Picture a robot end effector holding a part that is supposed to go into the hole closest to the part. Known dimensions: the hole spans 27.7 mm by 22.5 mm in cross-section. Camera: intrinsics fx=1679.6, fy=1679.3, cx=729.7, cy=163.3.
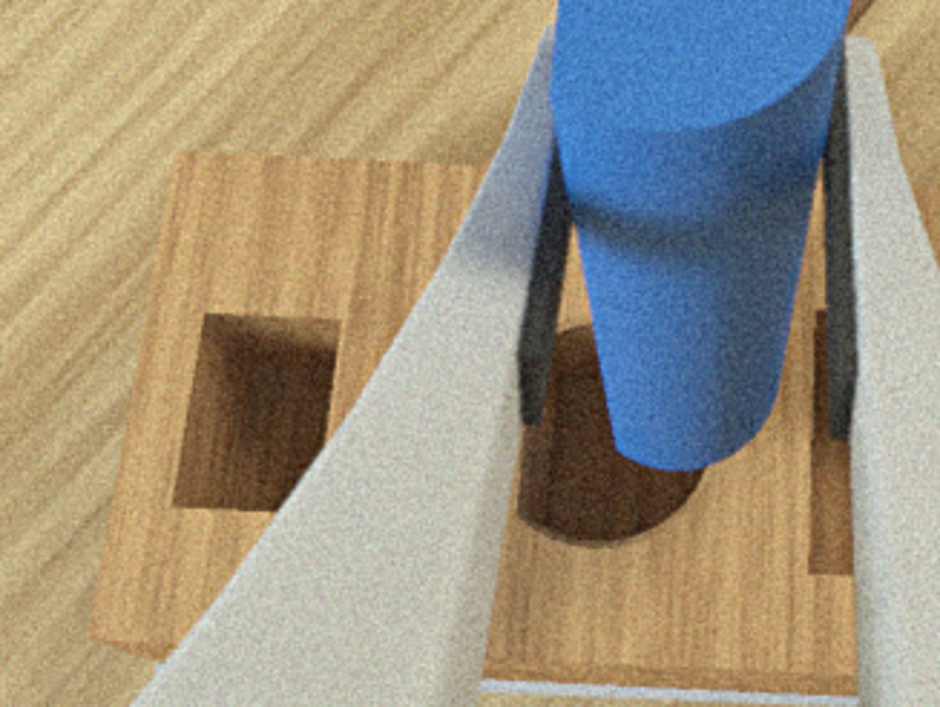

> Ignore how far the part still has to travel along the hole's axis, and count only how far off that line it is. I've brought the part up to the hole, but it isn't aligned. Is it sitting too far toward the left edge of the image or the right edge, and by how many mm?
The right edge, 10 mm

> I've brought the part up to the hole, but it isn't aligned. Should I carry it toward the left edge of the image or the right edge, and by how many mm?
The left edge, 10 mm

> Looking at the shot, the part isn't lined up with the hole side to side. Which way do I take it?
Left

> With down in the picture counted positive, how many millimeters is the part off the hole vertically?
-5 mm

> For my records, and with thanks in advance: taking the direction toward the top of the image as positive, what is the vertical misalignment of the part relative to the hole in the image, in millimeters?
+5 mm

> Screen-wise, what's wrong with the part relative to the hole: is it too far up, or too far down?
It's too far up on the screen.
